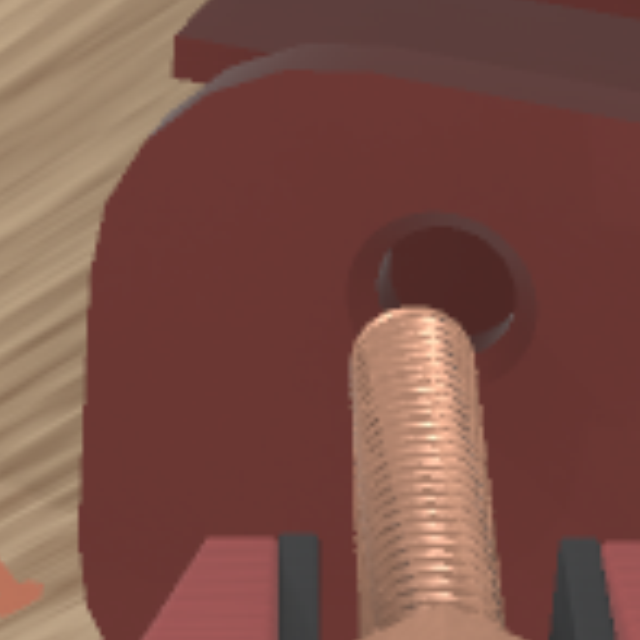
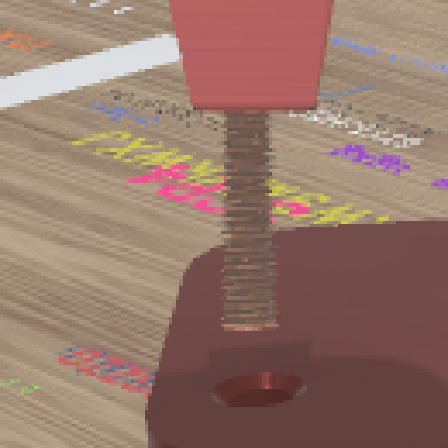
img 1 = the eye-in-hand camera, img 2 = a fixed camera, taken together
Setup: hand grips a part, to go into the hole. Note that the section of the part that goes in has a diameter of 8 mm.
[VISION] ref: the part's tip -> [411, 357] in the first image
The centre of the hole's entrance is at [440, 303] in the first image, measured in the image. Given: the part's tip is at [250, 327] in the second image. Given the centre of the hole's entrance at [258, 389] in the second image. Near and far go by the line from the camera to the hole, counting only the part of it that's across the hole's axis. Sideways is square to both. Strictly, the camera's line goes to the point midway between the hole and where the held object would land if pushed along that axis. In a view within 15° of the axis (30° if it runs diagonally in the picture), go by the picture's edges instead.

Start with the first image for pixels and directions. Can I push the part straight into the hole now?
No. Swing the part's back end 16° left, pivoting on its tip. Then guide it straight in.
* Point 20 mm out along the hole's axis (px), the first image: [370, 442]
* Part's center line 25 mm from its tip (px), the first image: [429, 594]
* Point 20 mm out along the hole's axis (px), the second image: [244, 248]
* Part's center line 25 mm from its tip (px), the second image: [246, 138]
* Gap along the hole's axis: 8.9 mm
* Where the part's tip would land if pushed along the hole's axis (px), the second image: [256, 389]
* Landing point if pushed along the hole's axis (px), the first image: [441, 299]

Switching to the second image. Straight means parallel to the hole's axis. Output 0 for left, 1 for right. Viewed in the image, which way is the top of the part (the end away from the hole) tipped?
1

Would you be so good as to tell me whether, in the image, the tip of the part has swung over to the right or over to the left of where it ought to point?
It has swung 5° over to the left.
